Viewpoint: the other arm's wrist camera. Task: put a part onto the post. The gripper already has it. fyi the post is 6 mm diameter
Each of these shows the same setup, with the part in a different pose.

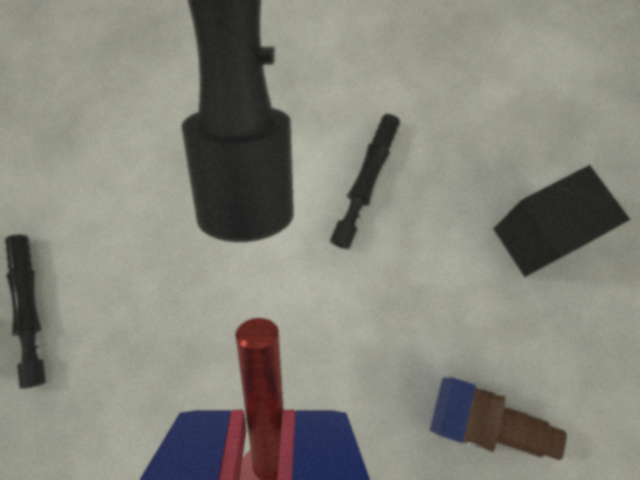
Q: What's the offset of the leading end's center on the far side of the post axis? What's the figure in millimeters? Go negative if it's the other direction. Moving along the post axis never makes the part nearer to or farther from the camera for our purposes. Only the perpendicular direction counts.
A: 0
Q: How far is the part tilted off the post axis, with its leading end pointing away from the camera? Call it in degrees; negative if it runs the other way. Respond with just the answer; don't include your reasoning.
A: 0.0
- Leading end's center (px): [245, 217]
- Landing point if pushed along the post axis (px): [256, 330]

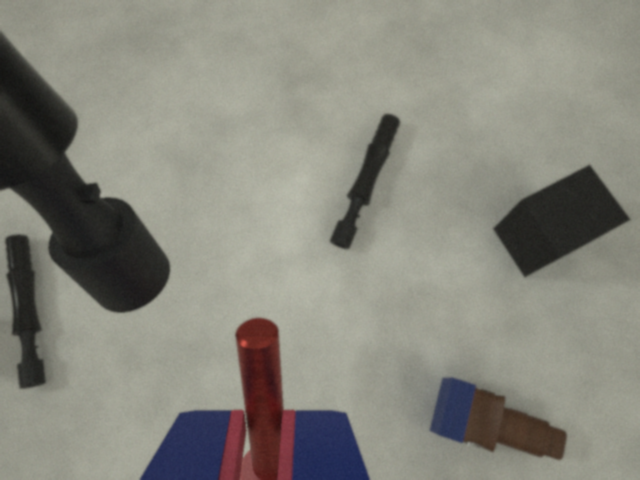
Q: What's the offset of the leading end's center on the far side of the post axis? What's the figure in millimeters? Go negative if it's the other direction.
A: 12
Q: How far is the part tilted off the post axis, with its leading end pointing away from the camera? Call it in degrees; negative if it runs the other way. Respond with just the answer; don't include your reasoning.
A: 17.5
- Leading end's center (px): [133, 278]
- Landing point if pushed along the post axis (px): [138, 298]
